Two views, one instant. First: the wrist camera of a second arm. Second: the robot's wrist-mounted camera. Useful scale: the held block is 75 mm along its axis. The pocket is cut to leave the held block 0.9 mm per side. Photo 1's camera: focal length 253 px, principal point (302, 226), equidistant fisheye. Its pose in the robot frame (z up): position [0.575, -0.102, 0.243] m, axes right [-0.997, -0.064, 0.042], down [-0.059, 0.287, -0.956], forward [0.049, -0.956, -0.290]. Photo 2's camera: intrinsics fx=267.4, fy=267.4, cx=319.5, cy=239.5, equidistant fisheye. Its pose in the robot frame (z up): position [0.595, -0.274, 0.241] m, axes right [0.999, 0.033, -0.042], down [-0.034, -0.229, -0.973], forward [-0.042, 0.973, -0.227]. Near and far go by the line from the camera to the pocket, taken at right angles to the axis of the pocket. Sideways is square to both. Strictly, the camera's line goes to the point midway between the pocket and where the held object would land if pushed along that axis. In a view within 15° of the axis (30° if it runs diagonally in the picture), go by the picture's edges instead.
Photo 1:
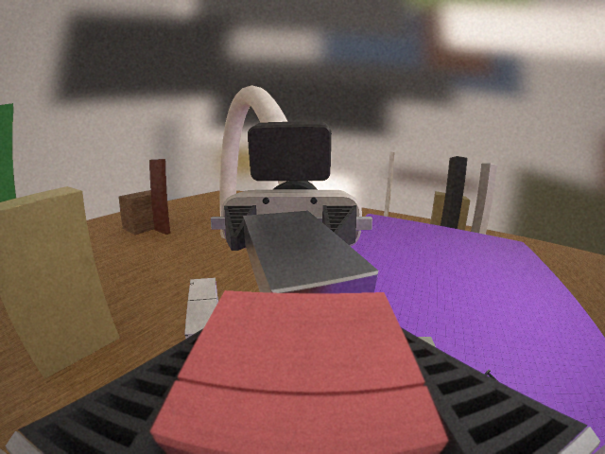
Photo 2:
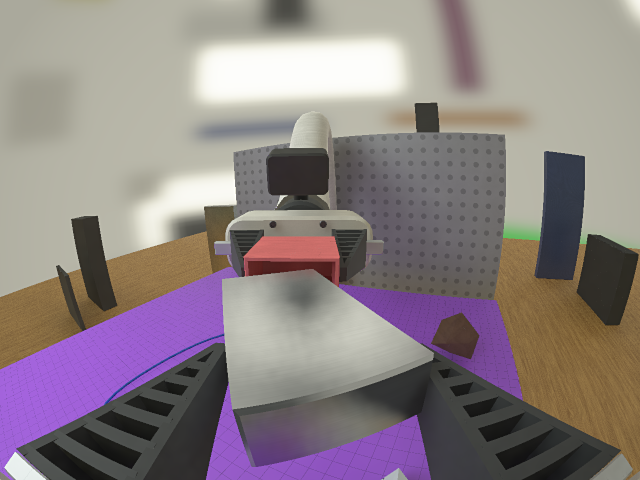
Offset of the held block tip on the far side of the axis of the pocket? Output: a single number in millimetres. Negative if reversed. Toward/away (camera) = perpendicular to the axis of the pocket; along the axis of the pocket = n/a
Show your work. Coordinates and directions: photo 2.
Photo 2: tip at (269, 292), pocket at (291, 280)
Photo 1: tip at (328, 302), pocket at (304, 324)
Let g be the gap along the axis, d the offset away from photo 2's camera, and s the offset to the right in photo 2
s ≈ -7.3 mm
In photo 2 it looks 7.3 mm out along the axis: 0.38 g + 0.92 d + 0.07 s = 7.3
In photo 1 it looks 7.8 mm out along the axis: 0.63 g - 0.72 d - 0.29 s = 7.8
Solving: g = 12.7 mm, d = 3.2 mm
Answer: 3.2
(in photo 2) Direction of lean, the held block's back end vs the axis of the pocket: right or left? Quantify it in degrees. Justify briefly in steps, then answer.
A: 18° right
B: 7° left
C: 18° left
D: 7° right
Tip at (269, 292)
50 mm back along its center line: (306, 354)
If it were straight, that would be at (237, 369)
The difference has a component of 60.1 px right
At about 3.95 px/mm, that's 60.1 / 3.95 = 15.2 mm
Its back end leans asin(15.2 / 50) = 18° that way, so its tip points left
Answer: A
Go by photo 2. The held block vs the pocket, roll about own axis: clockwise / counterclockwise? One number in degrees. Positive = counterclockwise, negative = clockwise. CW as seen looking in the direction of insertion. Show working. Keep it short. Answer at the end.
Across its tip, its midline runs from (226, 297) to (310, 286)
Matched to the pocket, that would run from (226, 296) to (310, 287)
So it's rolled about 1° counterclockwise
Answer: 1
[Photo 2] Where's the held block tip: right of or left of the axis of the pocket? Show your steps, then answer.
Tip at (269, 292), pocket at (291, 280)
Gap along the axis ≈ 12.7 mm
Pushed straight in, it lands at (274, 281)
Its miss has a component of 15.7 px left
Scale that way ≈ 2.16 px/mm
Offset = 15.7 / 2.16 = 7.3 mm
Answer: Left
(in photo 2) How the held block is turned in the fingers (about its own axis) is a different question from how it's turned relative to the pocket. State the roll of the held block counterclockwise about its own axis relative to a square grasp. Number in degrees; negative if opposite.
2
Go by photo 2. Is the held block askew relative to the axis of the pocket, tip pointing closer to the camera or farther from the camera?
Farther
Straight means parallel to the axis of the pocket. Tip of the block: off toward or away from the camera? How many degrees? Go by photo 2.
Away, 11°
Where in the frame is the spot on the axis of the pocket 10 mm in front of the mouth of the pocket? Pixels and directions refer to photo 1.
(304, 305)
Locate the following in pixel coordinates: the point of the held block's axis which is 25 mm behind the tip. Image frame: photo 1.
(304, 267)
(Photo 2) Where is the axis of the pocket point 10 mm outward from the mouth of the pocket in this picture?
(289, 289)
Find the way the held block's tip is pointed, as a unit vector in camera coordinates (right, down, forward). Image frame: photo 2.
[-0.35, -0.14, 0.93]
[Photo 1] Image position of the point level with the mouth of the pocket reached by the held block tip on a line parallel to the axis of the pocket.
(331, 326)
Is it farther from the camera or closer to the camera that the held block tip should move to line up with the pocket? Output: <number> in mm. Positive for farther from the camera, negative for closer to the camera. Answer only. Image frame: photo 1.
-1.0
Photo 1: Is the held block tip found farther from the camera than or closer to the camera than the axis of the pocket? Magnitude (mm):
1.0 mm farther
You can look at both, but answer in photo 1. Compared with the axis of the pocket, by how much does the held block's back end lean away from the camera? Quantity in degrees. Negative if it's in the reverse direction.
-6
